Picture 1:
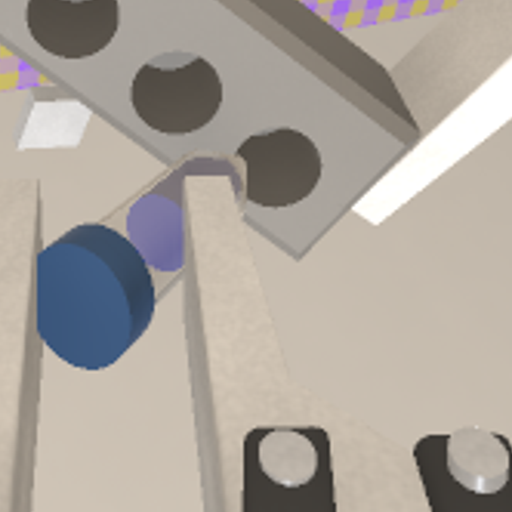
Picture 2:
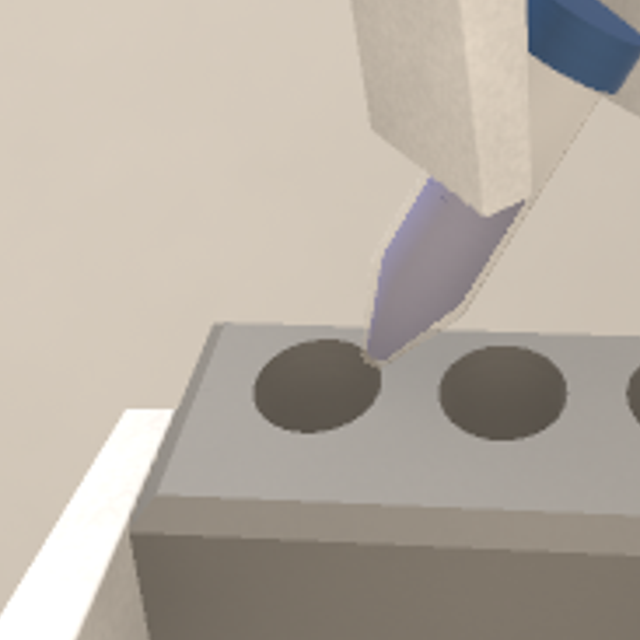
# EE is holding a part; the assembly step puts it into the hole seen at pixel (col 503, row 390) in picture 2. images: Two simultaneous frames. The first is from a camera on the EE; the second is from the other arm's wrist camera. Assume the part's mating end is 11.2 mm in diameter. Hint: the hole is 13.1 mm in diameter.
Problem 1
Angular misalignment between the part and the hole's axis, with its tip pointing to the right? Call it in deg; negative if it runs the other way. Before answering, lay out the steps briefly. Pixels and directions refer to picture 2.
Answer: Tip at (372, 358)
30 mm back along its center line: (517, 124)
If it were straight, that would be at (354, 111)
The difference has a component of 162.4 px to the right
At about 10.41 px/mm, that's 162.4 / 10.41 = 15.6 mm
Its tail end leans asin(15.6 / 30) = 31° that way, so its tip points to the left
=> -31
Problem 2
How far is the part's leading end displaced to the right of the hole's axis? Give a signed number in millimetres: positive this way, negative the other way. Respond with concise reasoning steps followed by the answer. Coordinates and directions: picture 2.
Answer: Tip at (372, 358), hole at (503, 390)
Gap along the axis ≈ 0.9 mm
Pushed straight in, it lands at (373, 365)
Its miss has a component of 128.6 px to the left
Scale that way ≈ 9.71 px/mm
Offset = 128.6 / 9.71 = 13.2 mm
=> -13.2
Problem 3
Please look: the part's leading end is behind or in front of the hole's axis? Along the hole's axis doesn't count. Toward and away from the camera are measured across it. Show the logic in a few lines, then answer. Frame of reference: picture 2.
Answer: Picture 2: tip at (372, 358), hole at (503, 390)
Picture 1: tip at (237, 165), hole at (176, 93)
Let g be the gap along the axis, d the offset away from picture 2's camera, and s the offset to the right in picture 2
s ≈ -13.2 mm
In picture 2 it looks 3.3 mm out along the axis: 0.72 g + 0.7 d + 0.05 s = 3.3
In picture 1 it looks 7.2 mm across the axis (right is positive): -0.63 d - 0.78 s = 7.2
Solving: g = 0.7 mm, d = 4.9 mm
=> behind
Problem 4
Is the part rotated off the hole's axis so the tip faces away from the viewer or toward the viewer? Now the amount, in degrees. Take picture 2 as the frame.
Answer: toward, 8°
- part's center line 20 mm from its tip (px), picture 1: (175, 219)
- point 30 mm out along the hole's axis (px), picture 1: (195, 227)
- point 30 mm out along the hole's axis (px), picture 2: (500, 140)
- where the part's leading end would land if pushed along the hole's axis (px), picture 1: (236, 161)
